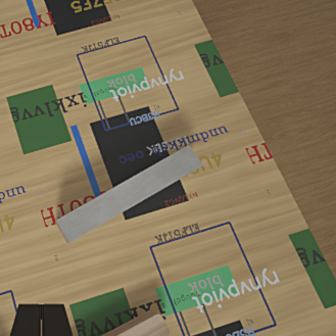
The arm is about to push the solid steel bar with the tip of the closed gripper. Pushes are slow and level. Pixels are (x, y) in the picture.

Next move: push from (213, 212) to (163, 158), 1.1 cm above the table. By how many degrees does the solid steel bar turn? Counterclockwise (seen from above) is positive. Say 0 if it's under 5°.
21
